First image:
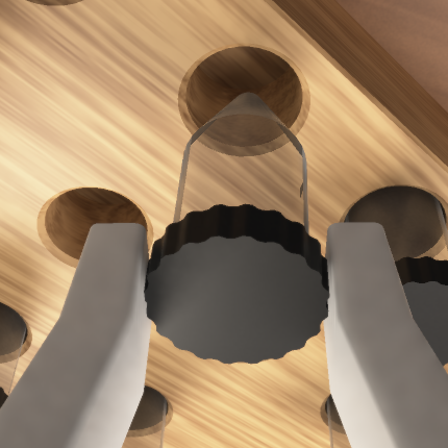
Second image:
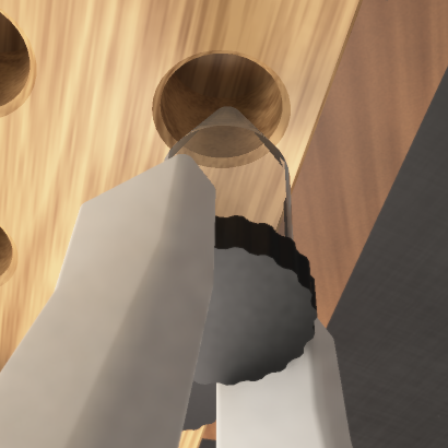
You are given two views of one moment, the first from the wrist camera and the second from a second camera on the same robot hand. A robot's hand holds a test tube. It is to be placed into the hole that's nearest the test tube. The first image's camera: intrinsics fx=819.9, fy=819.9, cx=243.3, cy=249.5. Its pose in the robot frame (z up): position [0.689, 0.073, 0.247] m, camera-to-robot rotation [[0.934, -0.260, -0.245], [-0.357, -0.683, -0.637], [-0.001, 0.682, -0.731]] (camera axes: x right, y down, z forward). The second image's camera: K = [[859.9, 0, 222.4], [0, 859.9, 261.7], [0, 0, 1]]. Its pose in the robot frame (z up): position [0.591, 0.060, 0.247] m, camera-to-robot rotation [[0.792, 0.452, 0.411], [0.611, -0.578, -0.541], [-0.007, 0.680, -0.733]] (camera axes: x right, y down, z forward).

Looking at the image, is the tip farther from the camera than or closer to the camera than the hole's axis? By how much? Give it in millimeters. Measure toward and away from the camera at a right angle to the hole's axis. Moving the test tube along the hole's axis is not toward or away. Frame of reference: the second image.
0 mm
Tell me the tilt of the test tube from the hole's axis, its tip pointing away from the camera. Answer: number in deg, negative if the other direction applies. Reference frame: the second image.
2
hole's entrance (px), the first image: (244, 103)
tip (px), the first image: (248, 104)
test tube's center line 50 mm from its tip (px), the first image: (238, 259)
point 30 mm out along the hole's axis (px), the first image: (244, 186)
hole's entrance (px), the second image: (221, 112)
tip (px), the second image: (227, 119)
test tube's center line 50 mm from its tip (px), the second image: (220, 274)
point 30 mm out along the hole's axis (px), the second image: (220, 199)
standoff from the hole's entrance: 2 mm
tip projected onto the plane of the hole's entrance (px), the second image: (227, 113)
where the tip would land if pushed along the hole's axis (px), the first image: (248, 99)
